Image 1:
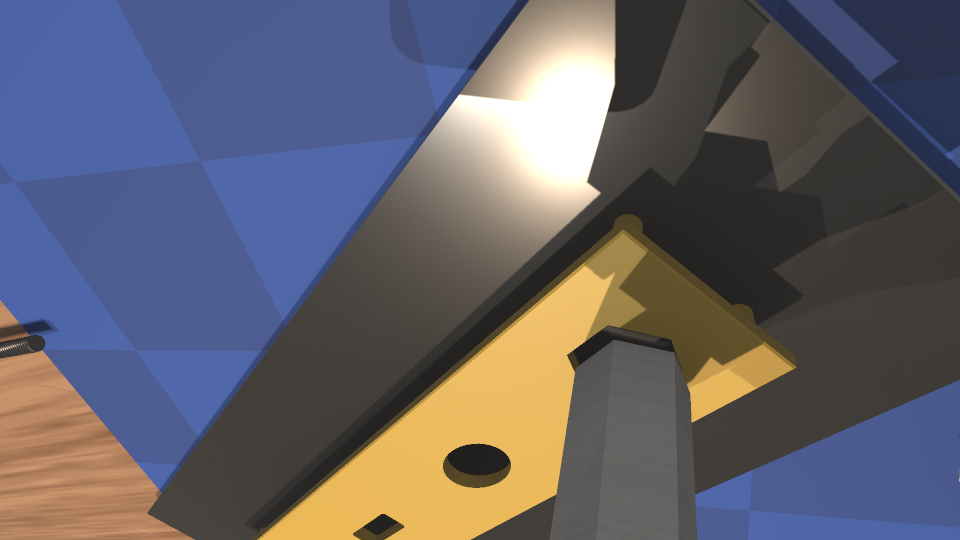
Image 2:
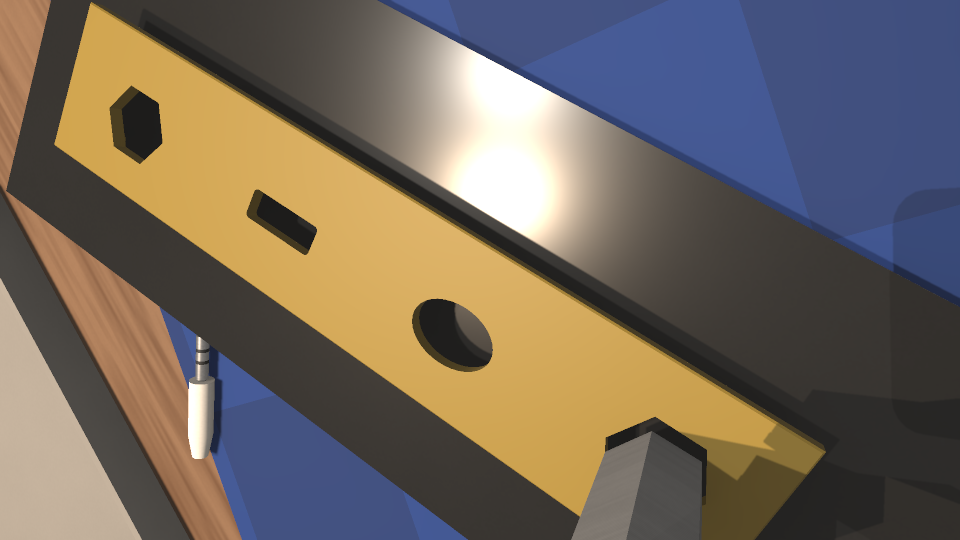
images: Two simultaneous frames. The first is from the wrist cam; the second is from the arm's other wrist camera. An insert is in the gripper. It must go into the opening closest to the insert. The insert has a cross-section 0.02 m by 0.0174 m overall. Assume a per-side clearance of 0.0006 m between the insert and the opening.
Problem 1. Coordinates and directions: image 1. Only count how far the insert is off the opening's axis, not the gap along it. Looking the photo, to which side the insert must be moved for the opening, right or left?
Left

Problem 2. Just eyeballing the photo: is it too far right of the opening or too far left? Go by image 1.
It's too far right.

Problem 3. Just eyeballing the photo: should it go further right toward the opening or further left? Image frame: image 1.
It should go further left.

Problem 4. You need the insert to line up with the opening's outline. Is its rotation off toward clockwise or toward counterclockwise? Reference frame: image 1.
It's off toward counterclockwise.

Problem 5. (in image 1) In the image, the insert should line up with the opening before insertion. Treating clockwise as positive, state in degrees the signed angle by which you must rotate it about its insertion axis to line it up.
+1.5°

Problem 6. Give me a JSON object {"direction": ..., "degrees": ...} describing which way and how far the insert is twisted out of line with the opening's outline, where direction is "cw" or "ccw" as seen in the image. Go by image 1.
{"direction": "ccw", "degrees": 1.5}
